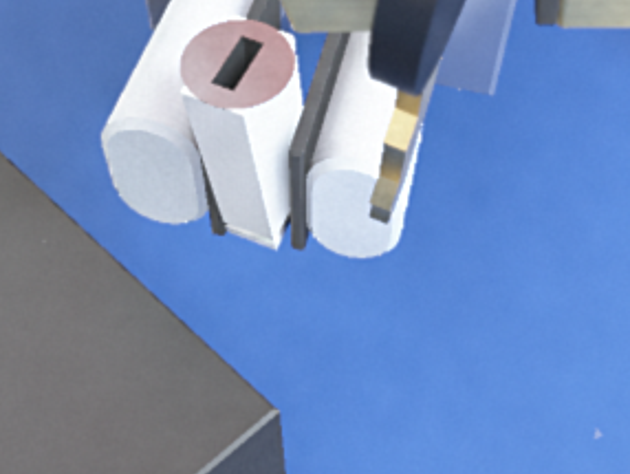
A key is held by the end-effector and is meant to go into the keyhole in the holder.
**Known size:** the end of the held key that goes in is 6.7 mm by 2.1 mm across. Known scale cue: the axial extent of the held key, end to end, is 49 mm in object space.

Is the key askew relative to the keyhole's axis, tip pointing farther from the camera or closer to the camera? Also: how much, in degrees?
farther, 2.6°
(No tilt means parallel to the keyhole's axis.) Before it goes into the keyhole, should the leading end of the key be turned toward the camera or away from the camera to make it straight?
toward
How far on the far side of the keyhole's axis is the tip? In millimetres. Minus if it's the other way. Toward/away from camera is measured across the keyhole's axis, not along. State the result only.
-21.6
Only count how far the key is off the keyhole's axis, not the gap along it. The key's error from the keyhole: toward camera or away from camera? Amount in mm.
Toward camera, 21.6 mm.
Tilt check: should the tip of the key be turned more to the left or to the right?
right
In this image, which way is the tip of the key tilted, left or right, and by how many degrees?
Left, 6.5 degrees
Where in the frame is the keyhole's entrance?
(237, 63)
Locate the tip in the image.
(381, 213)
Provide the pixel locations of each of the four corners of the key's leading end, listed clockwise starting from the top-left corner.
(375, 201), (394, 209), (387, 225), (368, 217)
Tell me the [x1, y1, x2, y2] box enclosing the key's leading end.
[368, 201, 394, 225]
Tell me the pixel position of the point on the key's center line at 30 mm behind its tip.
(434, 9)
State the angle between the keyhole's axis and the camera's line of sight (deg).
40.7°
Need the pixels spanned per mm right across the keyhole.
9.2
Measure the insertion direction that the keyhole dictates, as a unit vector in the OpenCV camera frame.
[-0.08, 0.44, 0.90]
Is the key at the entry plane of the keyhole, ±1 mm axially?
yes
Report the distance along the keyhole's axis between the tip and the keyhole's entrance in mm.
0.8 mm
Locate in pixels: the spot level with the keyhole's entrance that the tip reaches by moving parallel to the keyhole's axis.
(381, 217)
